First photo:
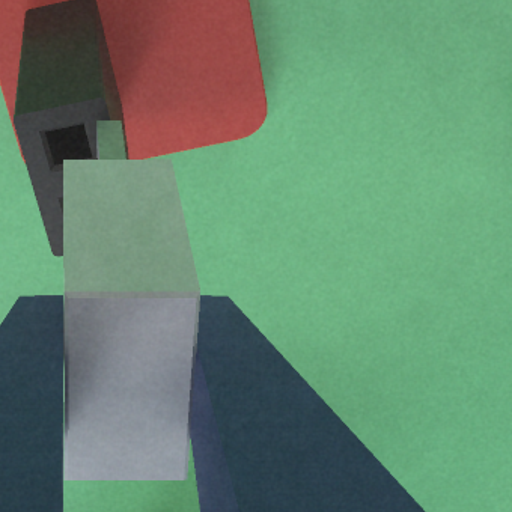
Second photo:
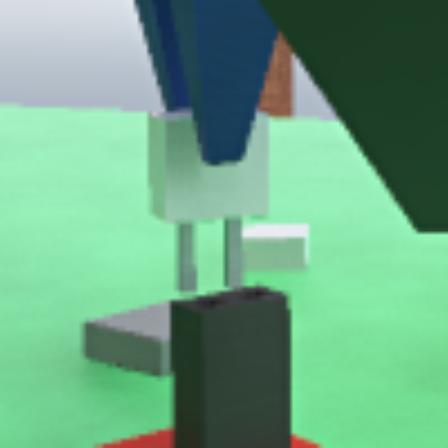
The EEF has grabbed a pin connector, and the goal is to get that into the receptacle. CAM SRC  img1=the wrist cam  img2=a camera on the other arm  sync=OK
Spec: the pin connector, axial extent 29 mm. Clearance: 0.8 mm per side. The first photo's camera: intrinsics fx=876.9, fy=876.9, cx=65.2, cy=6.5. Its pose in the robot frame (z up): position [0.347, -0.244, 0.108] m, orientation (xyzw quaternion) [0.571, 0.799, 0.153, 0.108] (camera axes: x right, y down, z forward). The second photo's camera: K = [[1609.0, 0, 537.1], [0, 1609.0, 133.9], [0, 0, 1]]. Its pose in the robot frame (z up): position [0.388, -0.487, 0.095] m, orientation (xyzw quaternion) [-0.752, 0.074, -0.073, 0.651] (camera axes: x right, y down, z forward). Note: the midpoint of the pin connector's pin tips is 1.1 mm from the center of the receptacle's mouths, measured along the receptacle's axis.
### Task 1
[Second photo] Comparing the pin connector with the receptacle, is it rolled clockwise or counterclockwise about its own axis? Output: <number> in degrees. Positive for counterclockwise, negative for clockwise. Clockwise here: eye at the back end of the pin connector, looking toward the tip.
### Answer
-13.5

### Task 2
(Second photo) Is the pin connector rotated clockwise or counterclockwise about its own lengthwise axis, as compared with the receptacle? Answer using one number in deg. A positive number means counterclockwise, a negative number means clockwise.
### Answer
-13.5

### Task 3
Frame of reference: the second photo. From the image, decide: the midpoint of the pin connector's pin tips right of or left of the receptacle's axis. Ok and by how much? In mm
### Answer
3.2 mm left

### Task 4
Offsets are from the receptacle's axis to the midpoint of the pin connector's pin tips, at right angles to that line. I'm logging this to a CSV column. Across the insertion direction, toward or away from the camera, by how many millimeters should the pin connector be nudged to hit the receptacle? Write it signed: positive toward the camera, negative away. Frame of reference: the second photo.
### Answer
2.0
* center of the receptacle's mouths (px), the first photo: (78, 180)
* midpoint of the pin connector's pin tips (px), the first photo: (107, 166)
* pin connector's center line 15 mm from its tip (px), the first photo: (116, 262)
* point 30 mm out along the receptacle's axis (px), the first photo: (84, 416)
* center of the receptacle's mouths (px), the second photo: (230, 298)
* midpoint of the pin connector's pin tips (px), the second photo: (210, 289)
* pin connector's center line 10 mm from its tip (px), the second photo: (209, 229)
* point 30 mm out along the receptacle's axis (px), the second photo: (227, 115)
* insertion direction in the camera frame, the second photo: [-0.01, 0.99, 0.14]
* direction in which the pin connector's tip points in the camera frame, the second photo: [-0.01, 0.99, 0.14]
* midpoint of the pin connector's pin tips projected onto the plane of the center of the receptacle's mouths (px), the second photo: (210, 295)
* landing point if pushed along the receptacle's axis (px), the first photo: (107, 160)
